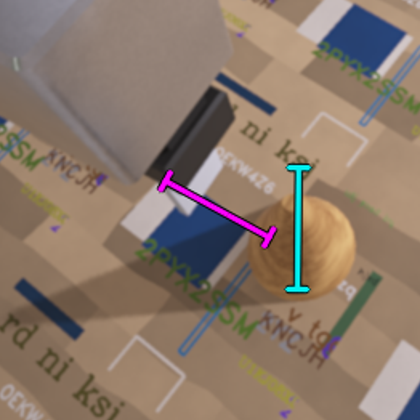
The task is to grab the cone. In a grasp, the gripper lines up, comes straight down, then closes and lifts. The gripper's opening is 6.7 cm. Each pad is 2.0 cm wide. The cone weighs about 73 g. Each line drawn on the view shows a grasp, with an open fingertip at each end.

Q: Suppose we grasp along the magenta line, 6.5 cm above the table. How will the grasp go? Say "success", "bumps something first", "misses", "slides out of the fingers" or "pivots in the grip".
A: bumps something first
